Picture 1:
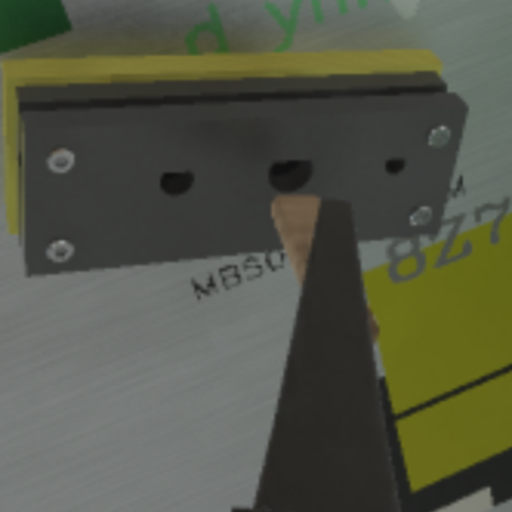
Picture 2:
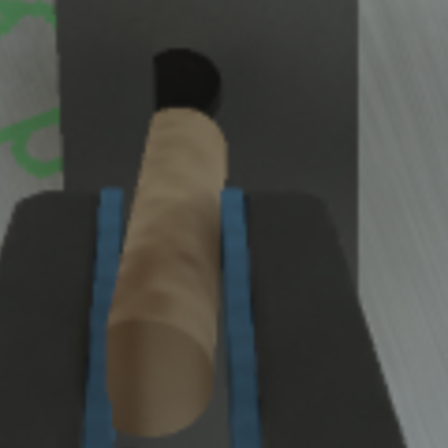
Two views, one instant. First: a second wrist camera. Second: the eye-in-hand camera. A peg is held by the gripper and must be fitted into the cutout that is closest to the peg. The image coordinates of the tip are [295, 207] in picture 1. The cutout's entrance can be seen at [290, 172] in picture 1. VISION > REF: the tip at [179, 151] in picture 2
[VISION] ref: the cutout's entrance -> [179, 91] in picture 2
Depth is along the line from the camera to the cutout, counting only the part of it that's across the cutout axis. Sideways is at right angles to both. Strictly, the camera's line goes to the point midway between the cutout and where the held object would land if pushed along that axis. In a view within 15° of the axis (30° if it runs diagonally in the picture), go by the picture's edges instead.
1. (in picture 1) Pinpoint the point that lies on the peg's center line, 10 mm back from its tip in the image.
[308, 239]
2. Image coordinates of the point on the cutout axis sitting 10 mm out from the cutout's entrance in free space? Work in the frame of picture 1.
[309, 204]
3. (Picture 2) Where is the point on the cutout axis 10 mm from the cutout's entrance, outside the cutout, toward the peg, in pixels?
[179, 118]
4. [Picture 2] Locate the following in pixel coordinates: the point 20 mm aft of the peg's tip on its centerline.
[163, 260]
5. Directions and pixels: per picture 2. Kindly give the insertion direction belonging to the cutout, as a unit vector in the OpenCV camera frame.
[0.00, -0.20, 0.98]
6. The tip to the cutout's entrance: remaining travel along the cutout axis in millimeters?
11 mm
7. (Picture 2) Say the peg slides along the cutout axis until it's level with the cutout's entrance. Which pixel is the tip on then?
[179, 119]
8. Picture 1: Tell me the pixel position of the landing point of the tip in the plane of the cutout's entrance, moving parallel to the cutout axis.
[275, 173]
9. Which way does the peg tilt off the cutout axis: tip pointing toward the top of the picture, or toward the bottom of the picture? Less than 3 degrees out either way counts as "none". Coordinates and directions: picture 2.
Up
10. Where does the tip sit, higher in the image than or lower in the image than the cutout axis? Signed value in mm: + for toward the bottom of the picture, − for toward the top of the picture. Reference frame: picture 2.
3
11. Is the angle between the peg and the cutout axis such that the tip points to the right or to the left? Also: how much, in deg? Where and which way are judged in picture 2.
4 degrees right
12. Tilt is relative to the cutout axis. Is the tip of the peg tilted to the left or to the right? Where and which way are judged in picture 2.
The tip is tilted to the right.
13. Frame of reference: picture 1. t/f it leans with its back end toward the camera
true
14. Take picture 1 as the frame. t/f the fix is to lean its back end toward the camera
false
